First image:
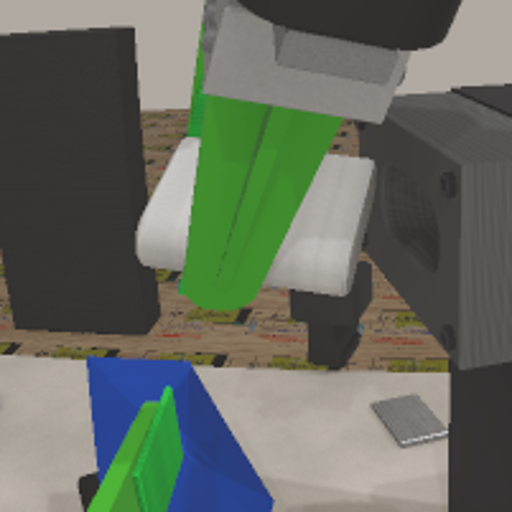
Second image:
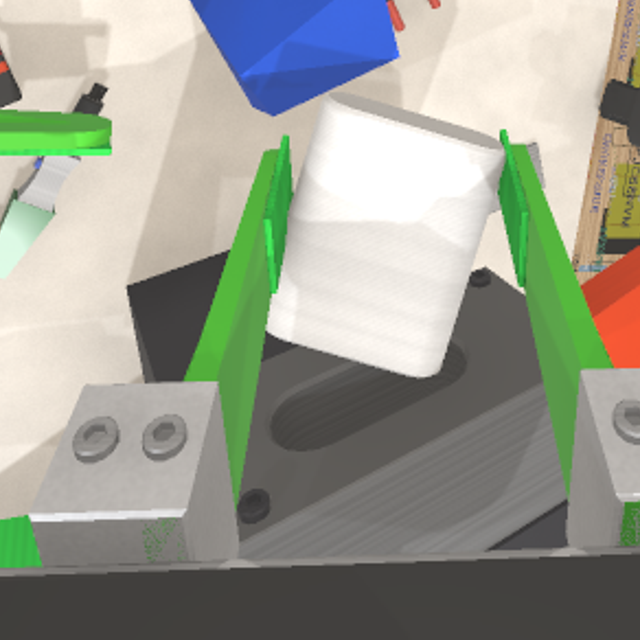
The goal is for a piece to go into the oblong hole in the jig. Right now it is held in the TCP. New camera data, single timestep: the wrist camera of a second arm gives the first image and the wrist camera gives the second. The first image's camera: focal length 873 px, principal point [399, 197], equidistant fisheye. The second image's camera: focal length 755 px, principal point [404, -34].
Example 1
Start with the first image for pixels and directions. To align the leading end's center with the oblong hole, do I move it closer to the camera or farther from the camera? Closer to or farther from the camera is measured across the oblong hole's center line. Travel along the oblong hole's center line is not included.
farther

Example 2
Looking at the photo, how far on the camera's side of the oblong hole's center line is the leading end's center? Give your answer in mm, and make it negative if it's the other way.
3.6

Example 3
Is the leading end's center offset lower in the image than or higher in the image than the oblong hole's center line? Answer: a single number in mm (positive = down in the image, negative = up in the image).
0.8

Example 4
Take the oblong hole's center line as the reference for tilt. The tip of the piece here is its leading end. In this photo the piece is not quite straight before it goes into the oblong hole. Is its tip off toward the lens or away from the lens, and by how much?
Toward the lens, 21°

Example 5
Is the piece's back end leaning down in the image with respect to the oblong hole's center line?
no

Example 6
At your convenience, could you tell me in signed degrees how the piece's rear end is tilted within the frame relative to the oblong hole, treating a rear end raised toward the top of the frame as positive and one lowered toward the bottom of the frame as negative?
+14°

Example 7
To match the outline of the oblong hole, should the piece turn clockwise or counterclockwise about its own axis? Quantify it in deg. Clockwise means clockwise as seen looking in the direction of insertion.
counterclockwise, 27°
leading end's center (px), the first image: [362, 225]
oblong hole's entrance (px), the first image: [406, 217]
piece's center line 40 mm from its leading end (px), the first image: [201, 203]
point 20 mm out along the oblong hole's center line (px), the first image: [326, 225]
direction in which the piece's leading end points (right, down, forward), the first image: [0.99, 0.13, -0.08]
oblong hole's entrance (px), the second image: [371, 385]
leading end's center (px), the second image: [348, 341]
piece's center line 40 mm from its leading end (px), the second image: [403, 164]
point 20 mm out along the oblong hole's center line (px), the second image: [358, 300]
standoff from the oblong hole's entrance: 12.2 mm
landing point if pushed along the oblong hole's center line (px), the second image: [356, 393]
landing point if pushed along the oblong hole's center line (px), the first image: [411, 220]

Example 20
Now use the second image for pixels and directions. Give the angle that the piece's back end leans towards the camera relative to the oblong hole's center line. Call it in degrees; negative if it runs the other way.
-1
